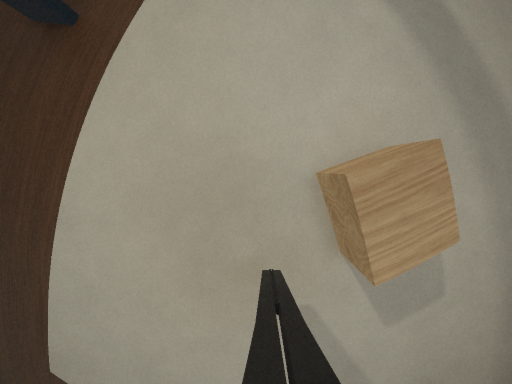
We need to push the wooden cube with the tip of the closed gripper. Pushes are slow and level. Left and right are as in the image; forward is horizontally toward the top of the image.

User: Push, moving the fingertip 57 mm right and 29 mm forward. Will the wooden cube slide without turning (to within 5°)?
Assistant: Yes.

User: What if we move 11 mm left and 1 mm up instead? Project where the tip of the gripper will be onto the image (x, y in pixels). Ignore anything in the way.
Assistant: [251, 274]
